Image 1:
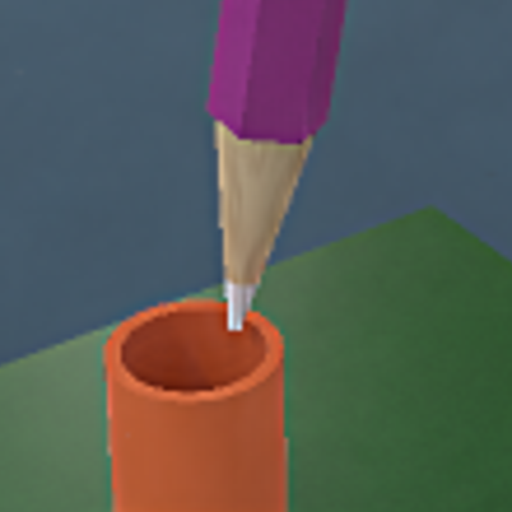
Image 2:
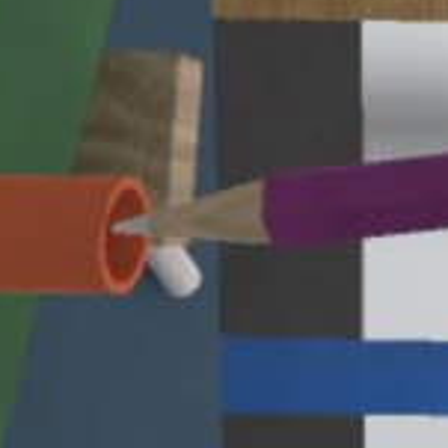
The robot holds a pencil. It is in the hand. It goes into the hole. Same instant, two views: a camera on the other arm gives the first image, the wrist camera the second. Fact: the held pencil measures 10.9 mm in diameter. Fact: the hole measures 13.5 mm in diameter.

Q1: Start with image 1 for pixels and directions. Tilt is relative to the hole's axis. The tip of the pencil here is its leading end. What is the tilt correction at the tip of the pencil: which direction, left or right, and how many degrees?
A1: Right, 8.8°

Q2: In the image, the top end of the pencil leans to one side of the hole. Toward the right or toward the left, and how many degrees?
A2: Toward the right, 8.8°

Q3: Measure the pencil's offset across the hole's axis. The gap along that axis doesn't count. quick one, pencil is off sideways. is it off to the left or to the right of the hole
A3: to the right

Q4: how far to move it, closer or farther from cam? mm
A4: closer, 2.8 mm
